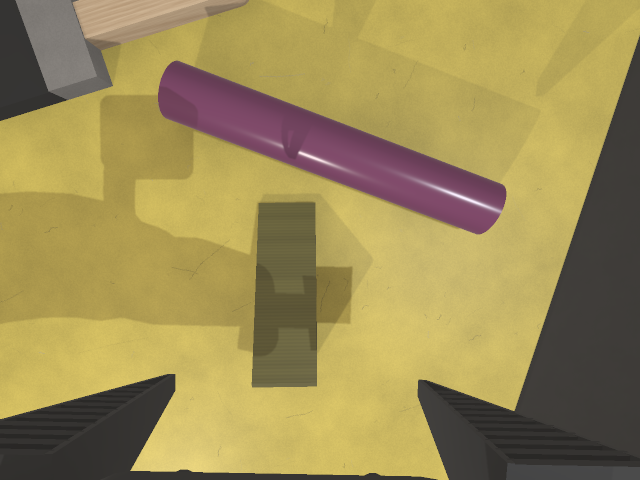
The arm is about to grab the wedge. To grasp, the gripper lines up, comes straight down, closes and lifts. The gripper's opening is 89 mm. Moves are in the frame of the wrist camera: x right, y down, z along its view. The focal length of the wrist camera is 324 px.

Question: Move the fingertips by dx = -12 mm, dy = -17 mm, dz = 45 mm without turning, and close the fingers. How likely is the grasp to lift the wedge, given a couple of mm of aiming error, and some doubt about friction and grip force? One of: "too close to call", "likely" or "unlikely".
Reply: too close to call

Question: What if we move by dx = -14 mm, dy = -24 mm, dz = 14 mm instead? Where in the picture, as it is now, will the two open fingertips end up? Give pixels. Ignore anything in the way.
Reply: (157, 308) and (374, 314)

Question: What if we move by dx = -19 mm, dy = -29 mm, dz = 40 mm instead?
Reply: (173, 287) and (355, 291)

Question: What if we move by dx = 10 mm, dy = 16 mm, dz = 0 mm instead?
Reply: (201, 427) and (443, 432)

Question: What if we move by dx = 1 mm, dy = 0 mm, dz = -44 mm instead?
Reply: (95, 466) and (479, 473)

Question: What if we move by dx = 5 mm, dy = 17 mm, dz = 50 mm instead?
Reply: (227, 372) and (398, 376)

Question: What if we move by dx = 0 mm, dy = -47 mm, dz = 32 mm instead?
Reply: (206, 250) and (397, 255)
